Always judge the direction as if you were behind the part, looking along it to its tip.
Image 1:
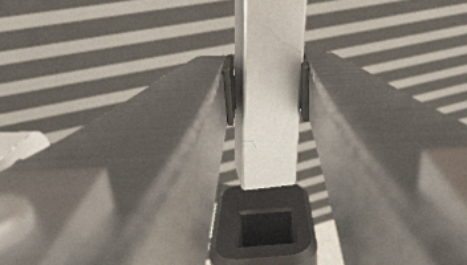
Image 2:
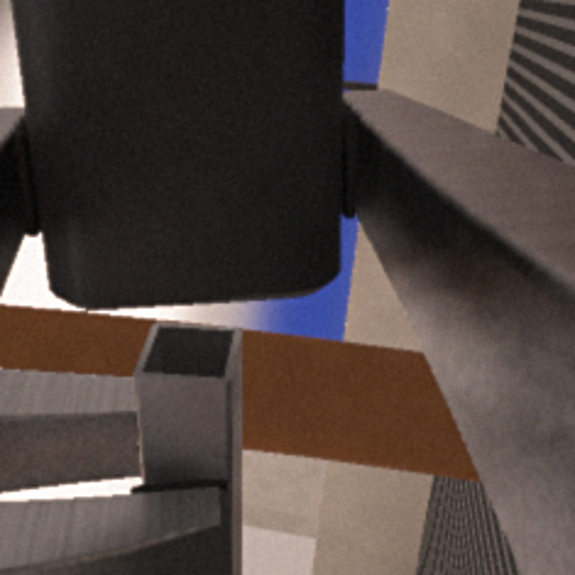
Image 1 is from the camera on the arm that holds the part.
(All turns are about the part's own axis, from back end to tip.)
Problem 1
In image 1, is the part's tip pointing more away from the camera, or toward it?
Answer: Away
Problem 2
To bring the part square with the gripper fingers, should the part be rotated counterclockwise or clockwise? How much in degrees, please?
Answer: Clockwise, 11°
